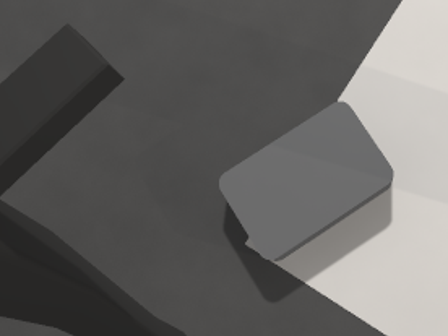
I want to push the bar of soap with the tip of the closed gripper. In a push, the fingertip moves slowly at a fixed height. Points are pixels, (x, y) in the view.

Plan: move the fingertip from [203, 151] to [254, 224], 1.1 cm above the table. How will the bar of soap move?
It slides, and turns counterclockwise by about 30° (seen from above).
